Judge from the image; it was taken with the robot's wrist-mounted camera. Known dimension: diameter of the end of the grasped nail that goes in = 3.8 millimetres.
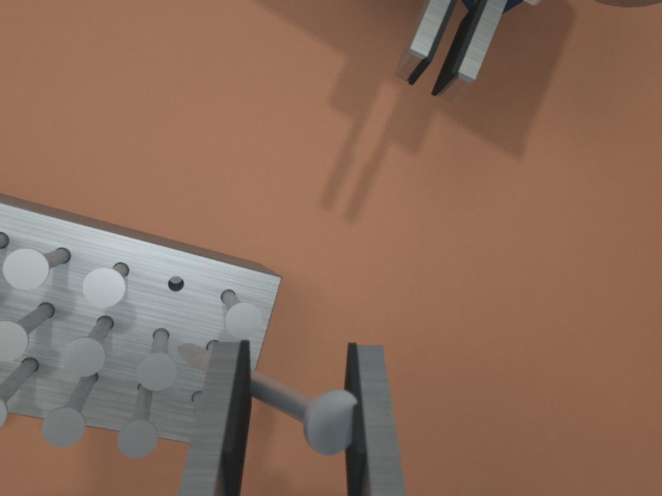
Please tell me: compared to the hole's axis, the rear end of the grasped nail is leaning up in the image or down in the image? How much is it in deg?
2° up

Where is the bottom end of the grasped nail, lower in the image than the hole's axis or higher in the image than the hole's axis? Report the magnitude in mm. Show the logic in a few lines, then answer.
Tip at (178, 347), hole at (176, 283)
Gap along the axis ≈ 41.8 mm
Pushed straight in, it lands at (177, 313)
Its miss has a component of 29.3 px down in the image
Scale that way ≈ 3.46 px/mm
Offset = 29.3 / 3.46 = 8.5 mm
Final answer: 8.5 mm lower

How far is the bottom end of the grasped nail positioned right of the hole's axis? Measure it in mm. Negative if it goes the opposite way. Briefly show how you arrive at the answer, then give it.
Tip at (178, 347), hole at (176, 283)
Gap along the axis ≈ 41.8 mm
Pushed straight in, it lands at (177, 313)
Its miss has a component of 0.5 px right
Scale that way ≈ 3.63 px/mm
Offset = 0.5 / 3.63 = 0.1 mm
Final answer: 0.1
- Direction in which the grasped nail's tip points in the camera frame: [-0.58, -0.02, 0.81]
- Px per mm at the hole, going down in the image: 3.5
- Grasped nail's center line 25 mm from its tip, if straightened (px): (179, 382)
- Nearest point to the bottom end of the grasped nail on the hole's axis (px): (176, 308)
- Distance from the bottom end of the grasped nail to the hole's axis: 8.5 mm
